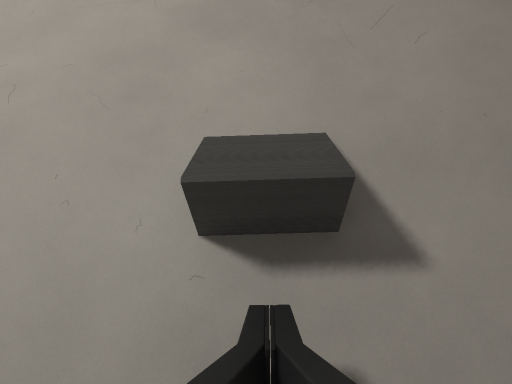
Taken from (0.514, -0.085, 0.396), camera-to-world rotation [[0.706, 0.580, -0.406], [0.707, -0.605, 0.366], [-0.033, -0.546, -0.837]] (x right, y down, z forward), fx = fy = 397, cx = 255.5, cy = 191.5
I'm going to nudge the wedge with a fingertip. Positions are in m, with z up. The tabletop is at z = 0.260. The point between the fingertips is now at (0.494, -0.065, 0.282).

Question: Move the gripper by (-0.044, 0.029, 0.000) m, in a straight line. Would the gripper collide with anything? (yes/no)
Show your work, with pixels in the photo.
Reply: Path of the gripper's tip: (269, 330) to (237, 179)
Height above the table: 0.022 m to 0.022 m
After 0.036 m, a finger hits the wedge at (229, 196).
Answer: yes

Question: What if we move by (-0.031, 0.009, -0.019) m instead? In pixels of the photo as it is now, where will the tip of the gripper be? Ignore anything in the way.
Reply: (225, 262)
